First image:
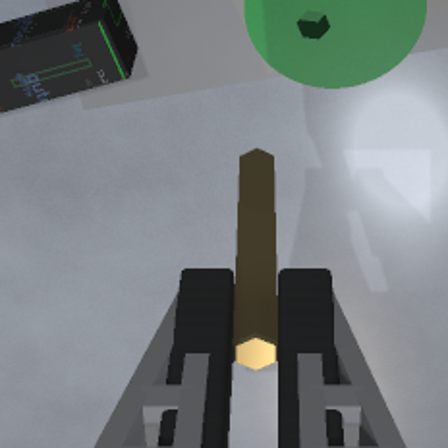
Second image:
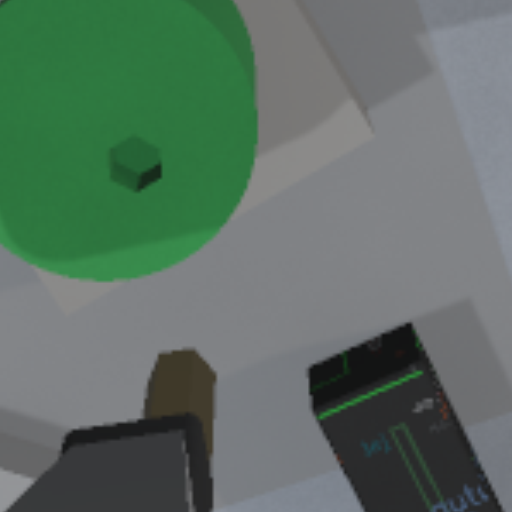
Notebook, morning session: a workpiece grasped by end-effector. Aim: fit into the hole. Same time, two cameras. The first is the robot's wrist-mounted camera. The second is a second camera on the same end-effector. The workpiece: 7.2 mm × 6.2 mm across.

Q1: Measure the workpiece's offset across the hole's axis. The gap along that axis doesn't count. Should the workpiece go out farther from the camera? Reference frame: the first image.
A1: No
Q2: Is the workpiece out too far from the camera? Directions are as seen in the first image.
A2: Yes
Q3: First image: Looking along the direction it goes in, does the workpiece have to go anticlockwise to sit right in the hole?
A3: Yes
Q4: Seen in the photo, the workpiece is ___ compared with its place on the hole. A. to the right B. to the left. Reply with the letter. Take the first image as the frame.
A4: B
